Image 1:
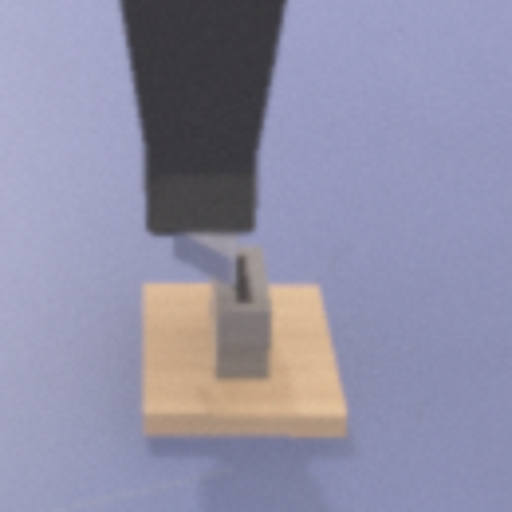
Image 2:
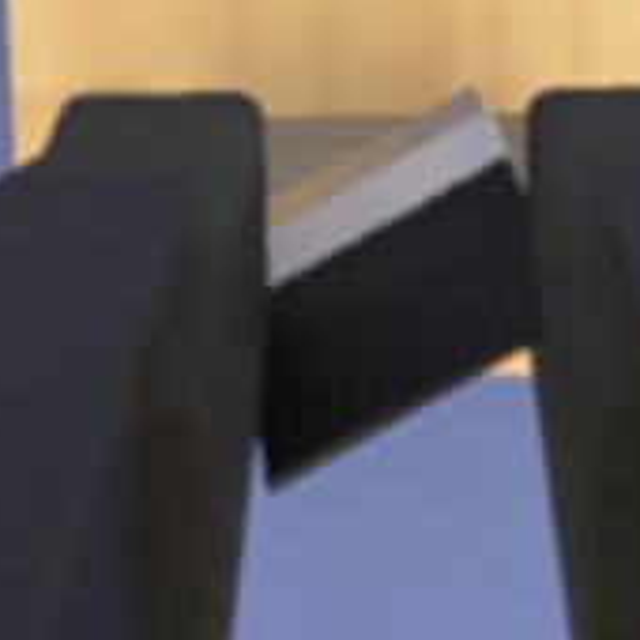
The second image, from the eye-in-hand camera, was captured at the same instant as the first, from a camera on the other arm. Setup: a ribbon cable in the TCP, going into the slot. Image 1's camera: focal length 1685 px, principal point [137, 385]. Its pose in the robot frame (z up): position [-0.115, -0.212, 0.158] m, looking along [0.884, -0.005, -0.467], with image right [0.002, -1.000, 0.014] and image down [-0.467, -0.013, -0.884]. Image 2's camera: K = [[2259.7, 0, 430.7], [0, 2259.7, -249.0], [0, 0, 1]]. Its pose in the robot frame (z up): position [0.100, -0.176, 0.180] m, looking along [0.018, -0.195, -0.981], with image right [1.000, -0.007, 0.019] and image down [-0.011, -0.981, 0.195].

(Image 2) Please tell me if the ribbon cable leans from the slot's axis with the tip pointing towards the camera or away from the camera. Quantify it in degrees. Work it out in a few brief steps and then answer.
If it were straight, the ribbon cable would be seen about 22° from end-on
It's seen about 23° from end-on
Its rear end leans 23 - 22 = 1° away from the camera, so its tip points towards the camera
Final answer: towards, 1°
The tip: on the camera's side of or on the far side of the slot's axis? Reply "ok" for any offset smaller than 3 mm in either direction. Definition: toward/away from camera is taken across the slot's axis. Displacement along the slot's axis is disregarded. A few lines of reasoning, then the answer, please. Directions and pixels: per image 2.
Image 2: tip at [355, 161], slot at [355, 242]
Image 1: tip at [203, 270], slot at [240, 277]
Let g be the gap along the axis, d the offset away from image 2's camera, and s the offset to the right in image 2
s ≈ -0.2 mm
In image 2 it looks -4.3 mm out along the axis: 0.4 g + 0.92 d = -4.3
In image 1 it looks 0.8 mm out along the axis: 0.91 g + 0.01 d + 0.41 s = 0.8
Solving: g = 1.0 mm, d = -5.1 mm
Final answer: camera's side
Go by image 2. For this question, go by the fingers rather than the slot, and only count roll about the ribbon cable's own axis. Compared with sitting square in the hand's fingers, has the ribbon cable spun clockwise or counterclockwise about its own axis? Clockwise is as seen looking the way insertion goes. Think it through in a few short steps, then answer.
Across its tip, its midline runs from [232, 231] to [477, 91]
Square in the fingers, that would run from [213, 170] to [494, 153]
So it's rolled about 28° counterclockwise
Final answer: counterclockwise
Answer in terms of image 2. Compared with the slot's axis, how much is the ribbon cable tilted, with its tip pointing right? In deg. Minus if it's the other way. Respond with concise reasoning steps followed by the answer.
Tip at [355, 161]
20 mm back along its center line: [402, 324]
If it were straight, that would be at [349, 323]
The difference has a component of 53.1 px right
At about 21.68 px/mm, that's 53.1 / 21.68 = 2.4 mm
Its rear end leans asin(2.4 / 20) = 7° that way, so its tip points left
Final answer: -7
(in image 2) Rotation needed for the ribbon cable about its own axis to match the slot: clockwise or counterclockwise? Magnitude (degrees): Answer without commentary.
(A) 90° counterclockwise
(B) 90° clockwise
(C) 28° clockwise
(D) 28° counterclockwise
C
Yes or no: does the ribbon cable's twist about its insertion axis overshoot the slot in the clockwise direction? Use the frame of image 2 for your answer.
No
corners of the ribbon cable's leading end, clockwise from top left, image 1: [173, 256], [179, 255], [235, 285], [229, 286]
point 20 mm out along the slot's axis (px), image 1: [247, 139]
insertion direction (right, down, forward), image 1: [-0.01, 0.88, 0.47]
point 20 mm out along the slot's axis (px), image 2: [350, 416]
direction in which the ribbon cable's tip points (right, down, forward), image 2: [-0.14, -0.20, 0.97]
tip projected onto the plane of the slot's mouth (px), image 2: [355, 154]
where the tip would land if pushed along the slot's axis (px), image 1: [203, 277]
